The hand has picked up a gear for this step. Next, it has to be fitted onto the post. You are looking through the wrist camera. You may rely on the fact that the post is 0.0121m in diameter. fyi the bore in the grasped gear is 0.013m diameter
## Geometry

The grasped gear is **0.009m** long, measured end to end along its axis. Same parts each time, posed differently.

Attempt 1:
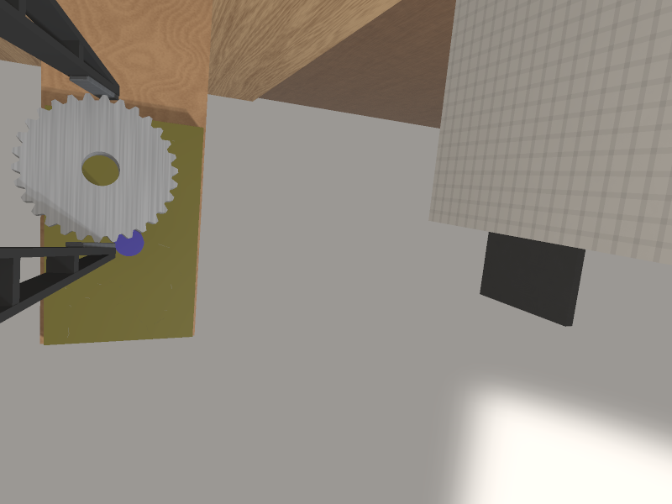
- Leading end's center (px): (100, 171)

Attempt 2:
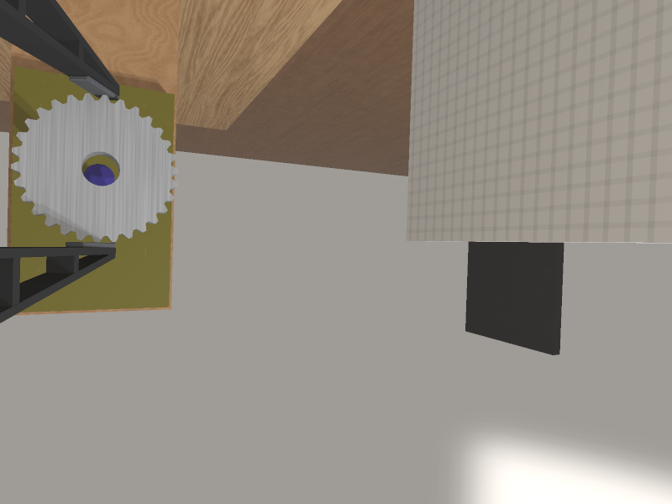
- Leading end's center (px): (100, 171)
